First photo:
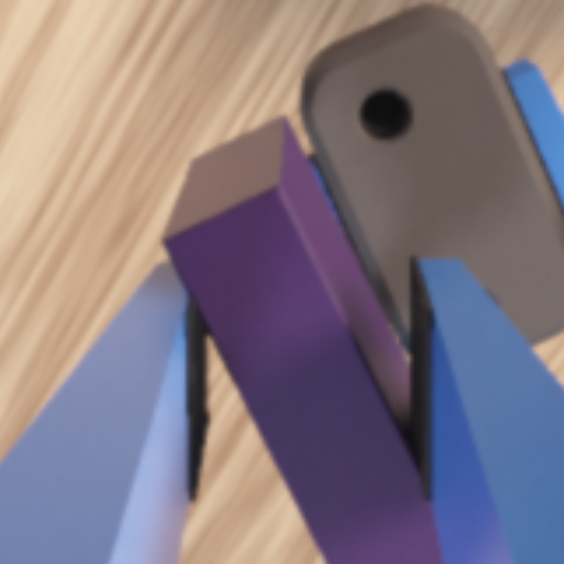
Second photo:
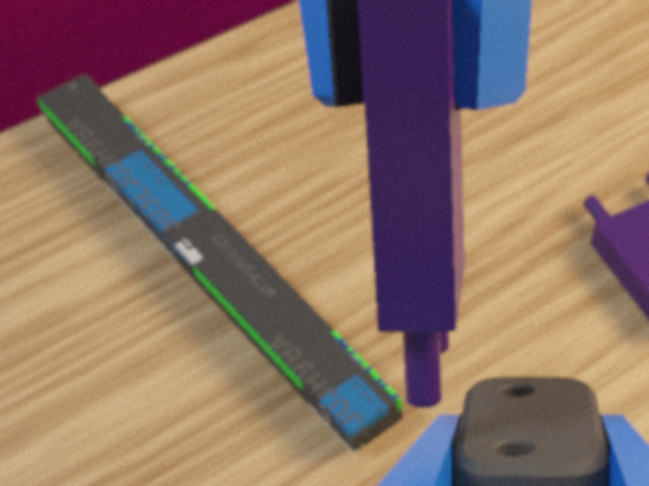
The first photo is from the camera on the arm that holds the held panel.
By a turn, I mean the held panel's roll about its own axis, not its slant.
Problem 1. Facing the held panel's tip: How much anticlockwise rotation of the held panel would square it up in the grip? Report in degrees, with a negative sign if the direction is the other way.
25
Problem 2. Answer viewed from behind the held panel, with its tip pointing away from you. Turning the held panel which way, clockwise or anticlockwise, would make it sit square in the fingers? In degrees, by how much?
25° clockwise
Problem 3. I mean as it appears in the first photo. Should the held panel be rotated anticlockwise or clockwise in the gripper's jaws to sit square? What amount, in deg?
25° clockwise
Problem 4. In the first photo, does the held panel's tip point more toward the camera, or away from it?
Away
